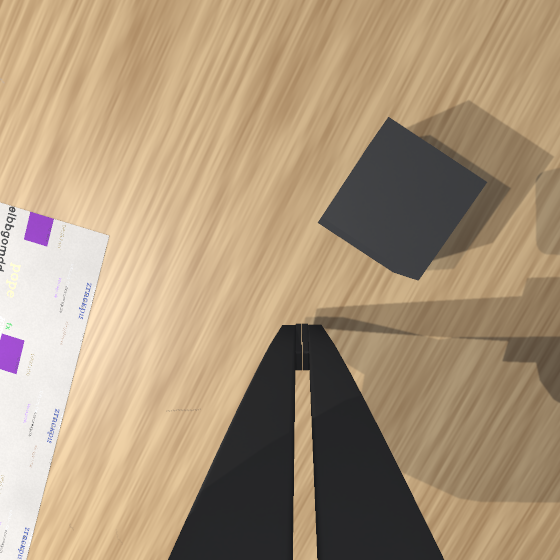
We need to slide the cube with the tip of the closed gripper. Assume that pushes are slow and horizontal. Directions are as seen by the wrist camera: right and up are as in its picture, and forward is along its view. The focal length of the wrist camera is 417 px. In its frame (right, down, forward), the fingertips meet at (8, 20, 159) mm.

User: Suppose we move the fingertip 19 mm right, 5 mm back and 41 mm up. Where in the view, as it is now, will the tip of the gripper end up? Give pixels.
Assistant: (353, 222)

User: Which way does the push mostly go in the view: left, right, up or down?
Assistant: up

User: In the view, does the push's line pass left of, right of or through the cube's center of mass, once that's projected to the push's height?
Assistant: Left of it

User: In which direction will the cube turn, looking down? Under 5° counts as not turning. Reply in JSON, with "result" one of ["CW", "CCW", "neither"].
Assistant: {"result": "CW"}

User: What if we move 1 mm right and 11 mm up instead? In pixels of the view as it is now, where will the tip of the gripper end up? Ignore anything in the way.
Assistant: (304, 302)

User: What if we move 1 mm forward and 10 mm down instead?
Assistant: (301, 357)

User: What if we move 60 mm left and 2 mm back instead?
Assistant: (142, 332)
